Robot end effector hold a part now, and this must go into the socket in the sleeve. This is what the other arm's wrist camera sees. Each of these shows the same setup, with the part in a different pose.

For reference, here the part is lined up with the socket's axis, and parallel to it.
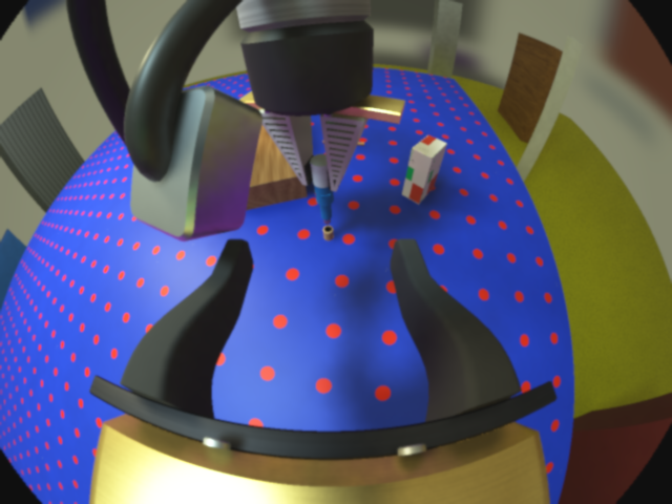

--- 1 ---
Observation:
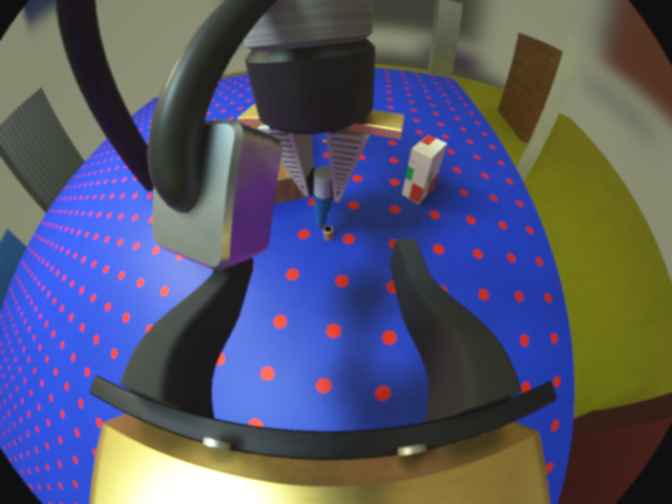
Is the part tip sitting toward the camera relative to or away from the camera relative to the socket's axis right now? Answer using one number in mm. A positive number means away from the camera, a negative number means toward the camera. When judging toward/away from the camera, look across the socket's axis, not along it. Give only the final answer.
2.9

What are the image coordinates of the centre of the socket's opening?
[328, 229]

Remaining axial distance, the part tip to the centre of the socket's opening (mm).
1.1 mm

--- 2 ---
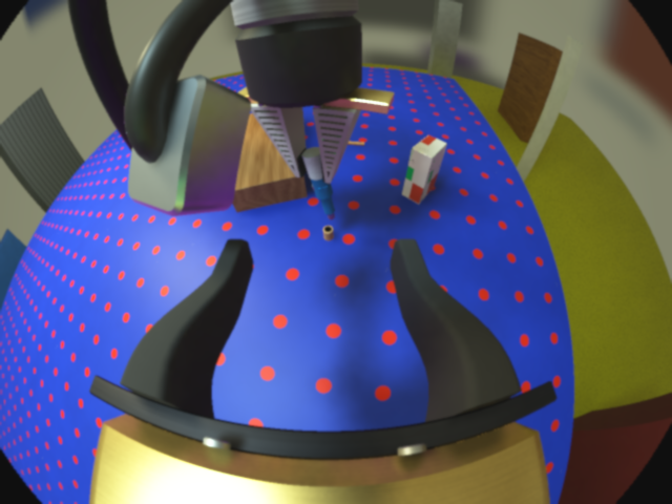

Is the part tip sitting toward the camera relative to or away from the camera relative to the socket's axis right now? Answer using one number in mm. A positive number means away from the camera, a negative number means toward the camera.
2.5

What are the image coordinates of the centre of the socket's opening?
[328, 229]

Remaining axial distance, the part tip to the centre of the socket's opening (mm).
12.9 mm

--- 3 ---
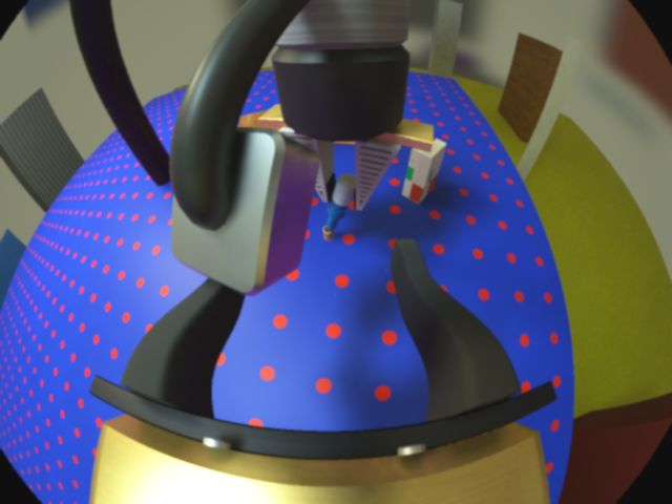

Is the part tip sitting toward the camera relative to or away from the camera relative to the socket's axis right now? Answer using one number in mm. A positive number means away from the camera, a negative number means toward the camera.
-1.8

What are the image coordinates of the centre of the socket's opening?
[328, 229]

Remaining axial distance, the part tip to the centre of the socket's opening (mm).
1.9 mm

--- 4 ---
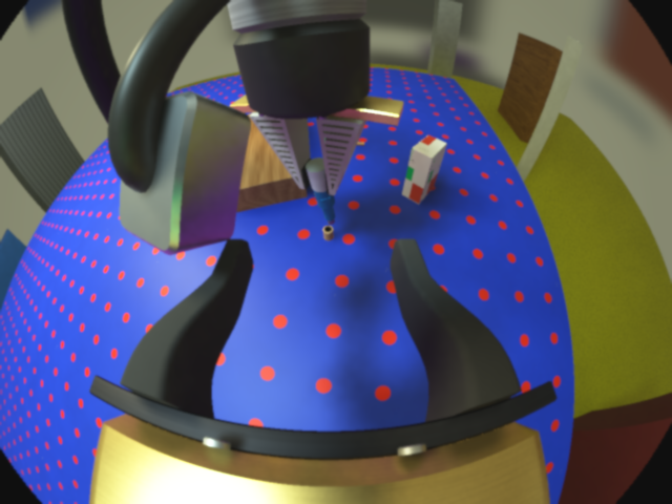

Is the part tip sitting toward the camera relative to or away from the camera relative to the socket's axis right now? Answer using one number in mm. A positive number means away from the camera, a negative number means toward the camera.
-1.6

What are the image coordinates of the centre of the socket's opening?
[328, 229]

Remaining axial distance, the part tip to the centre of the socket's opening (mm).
11.4 mm

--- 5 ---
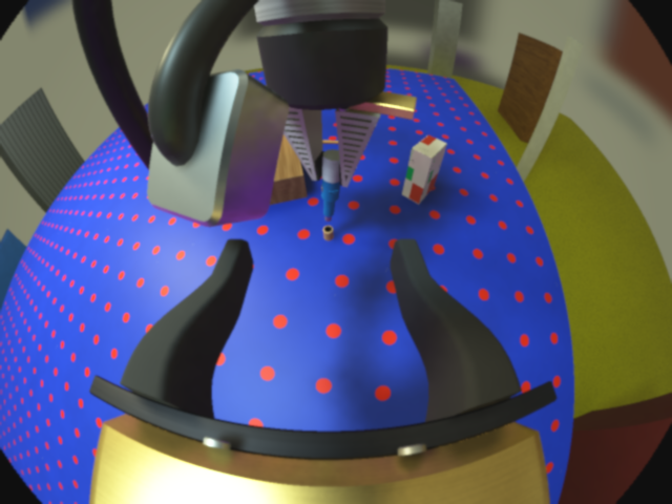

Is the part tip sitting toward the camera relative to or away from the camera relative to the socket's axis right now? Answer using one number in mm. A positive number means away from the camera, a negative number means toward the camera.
1.7

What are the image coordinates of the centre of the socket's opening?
[328, 229]

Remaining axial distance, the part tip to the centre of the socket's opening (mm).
11.8 mm

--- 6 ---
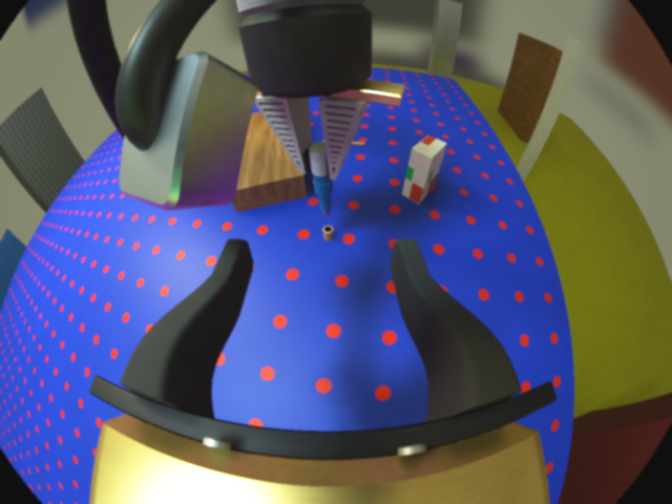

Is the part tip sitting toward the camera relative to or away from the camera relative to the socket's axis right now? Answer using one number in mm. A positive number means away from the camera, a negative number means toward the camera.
2.6

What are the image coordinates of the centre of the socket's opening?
[328, 229]

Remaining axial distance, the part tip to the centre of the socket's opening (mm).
18.8 mm

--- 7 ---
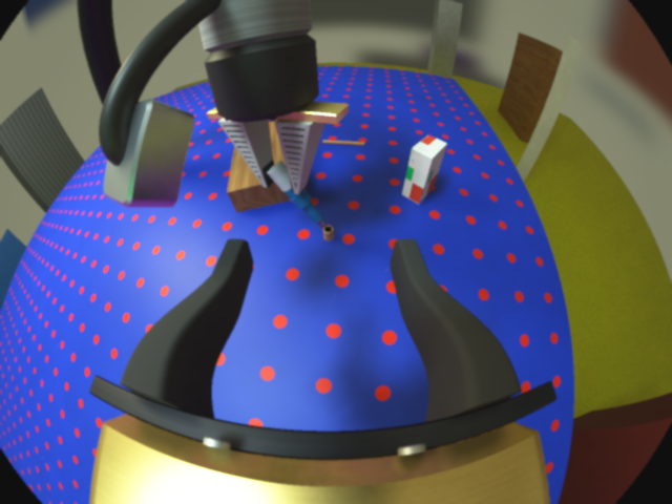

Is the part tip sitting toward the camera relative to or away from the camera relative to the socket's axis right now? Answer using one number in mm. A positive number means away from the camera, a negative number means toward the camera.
-3.7

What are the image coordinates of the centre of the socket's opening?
[328, 229]

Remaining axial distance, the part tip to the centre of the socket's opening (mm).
10.0 mm
